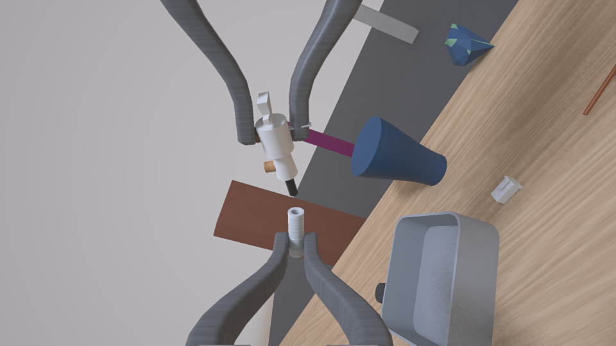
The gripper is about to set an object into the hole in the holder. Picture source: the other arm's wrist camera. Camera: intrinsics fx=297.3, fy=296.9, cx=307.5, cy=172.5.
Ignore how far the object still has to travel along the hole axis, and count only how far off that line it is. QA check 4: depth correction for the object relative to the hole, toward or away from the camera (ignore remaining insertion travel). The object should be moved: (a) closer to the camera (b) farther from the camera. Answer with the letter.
a

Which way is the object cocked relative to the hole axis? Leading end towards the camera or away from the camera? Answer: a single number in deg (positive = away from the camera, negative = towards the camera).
14.3

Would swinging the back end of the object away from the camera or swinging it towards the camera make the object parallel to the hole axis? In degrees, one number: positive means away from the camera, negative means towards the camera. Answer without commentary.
14.3

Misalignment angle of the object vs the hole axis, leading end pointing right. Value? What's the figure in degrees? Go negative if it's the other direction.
12.0

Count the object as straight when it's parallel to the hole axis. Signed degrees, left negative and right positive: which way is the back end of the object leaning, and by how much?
-12.0°

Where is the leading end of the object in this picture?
[293, 193]

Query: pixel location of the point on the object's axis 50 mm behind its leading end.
[266, 109]

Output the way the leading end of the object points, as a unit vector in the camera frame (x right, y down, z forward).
[0.20, 0.75, 0.64]

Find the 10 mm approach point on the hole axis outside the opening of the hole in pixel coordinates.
[295, 195]

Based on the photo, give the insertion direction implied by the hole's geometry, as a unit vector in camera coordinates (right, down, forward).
[0.00, 0.90, 0.43]

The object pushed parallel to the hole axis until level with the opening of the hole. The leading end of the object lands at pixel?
[294, 209]
